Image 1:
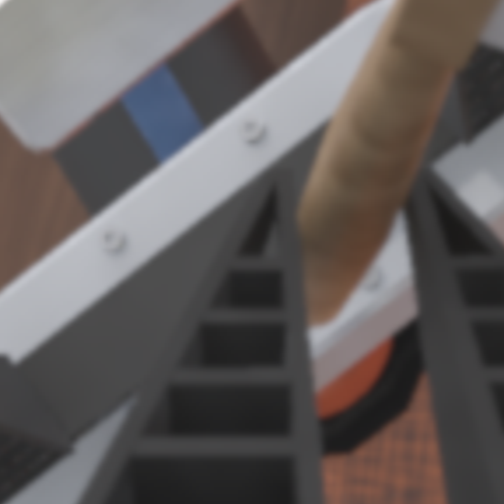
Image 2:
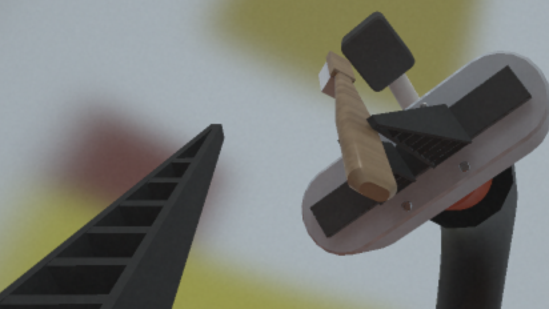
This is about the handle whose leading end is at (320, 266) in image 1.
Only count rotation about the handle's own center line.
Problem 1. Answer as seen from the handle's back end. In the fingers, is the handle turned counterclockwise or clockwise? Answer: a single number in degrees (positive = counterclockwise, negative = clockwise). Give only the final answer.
-20.4
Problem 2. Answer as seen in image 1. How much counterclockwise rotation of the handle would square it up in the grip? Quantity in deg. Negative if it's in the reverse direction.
20.4
